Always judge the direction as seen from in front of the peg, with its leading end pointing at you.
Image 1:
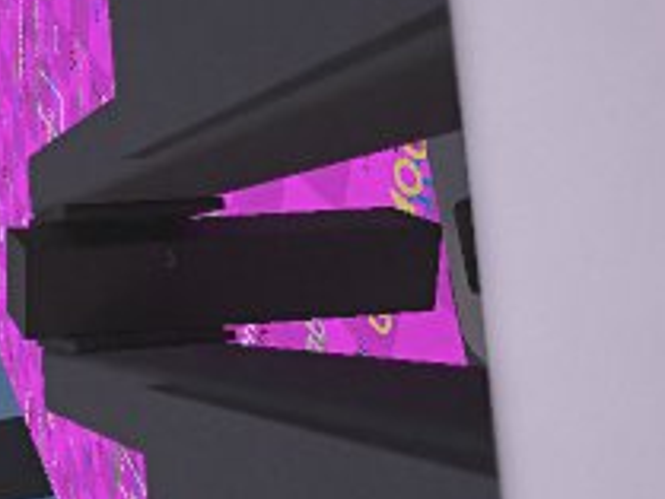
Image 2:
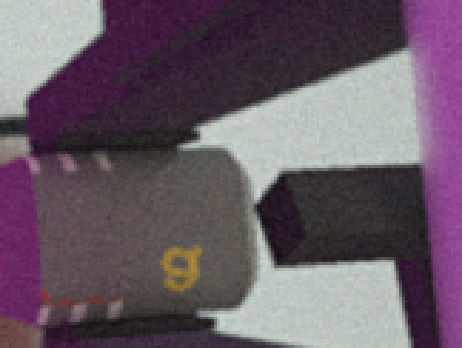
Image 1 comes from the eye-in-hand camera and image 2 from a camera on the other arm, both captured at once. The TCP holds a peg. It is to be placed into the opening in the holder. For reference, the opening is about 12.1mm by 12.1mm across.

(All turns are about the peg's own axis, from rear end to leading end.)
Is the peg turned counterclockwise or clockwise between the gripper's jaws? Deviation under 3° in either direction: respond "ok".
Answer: counterclockwise

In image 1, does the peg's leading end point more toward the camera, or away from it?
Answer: away
